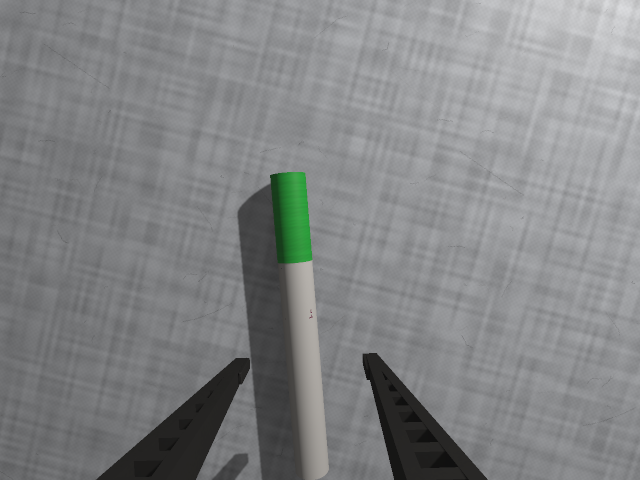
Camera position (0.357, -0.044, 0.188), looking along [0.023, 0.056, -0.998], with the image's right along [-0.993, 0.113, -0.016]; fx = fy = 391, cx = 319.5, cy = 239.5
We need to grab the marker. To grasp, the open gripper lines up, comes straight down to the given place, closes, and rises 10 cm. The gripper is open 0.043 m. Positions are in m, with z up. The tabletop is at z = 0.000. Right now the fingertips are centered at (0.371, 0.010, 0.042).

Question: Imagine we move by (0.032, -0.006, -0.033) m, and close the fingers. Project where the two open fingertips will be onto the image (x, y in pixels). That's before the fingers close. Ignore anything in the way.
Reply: (193, 330) and (285, 327)

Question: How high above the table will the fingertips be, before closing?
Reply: 0.008 m

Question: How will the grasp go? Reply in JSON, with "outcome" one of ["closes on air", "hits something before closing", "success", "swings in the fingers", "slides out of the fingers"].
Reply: {"outcome": "hits something before closing"}

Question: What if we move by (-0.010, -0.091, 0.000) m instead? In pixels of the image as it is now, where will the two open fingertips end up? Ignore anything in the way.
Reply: (245, 120) and (361, 114)

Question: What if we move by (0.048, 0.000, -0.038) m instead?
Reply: (167, 343) and (256, 340)

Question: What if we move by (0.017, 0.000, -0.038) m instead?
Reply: (230, 337) and (320, 334)

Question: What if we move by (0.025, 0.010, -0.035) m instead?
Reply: (215, 362) and (305, 358)

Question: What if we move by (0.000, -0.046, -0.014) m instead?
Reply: (242, 240) and (347, 236)

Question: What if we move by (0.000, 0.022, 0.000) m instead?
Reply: (257, 417) and (368, 413)
